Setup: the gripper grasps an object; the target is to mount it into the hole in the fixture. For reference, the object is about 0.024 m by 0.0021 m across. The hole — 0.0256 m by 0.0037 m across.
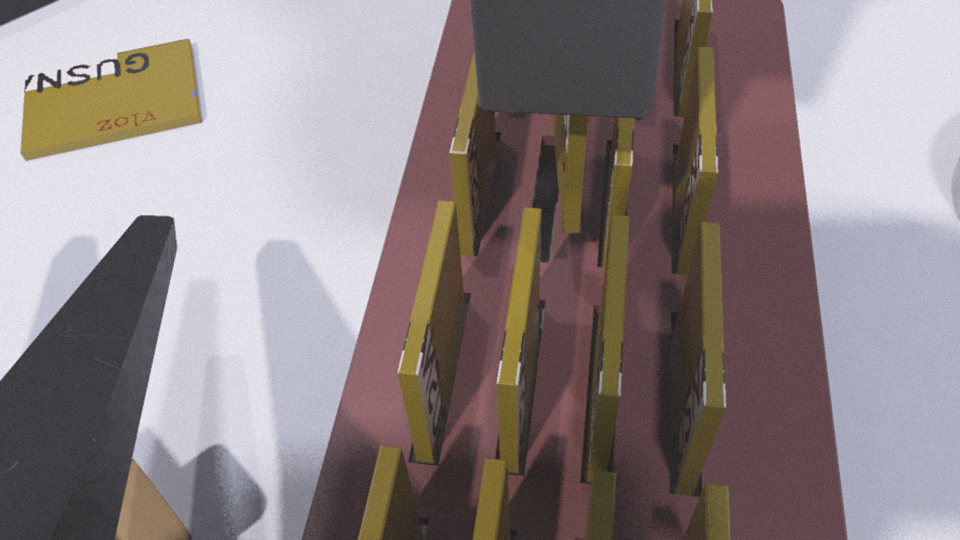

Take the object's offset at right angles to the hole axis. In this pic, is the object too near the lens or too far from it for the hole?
Too near
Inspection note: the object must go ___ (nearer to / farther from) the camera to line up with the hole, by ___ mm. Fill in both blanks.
Farther from, 3.1 mm
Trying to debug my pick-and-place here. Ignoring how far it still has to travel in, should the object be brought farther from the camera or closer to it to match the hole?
Farther
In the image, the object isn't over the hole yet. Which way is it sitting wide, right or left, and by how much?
Right, 2.5 mm
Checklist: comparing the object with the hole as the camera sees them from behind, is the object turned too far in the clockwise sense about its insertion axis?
No
